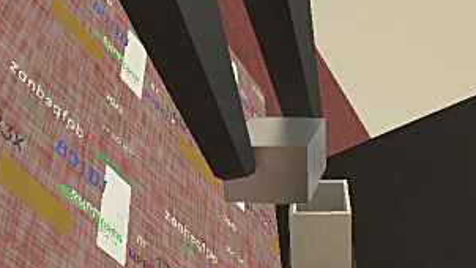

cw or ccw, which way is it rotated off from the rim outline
cw
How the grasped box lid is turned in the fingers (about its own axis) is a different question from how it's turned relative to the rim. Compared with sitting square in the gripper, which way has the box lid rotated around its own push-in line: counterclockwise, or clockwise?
It has rotated counterclockwise, by 16 degrees.
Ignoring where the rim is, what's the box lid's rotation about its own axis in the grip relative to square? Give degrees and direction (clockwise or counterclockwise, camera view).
16° counterclockwise
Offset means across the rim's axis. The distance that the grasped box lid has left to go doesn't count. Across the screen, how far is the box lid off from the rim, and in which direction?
9.8 mm to the left
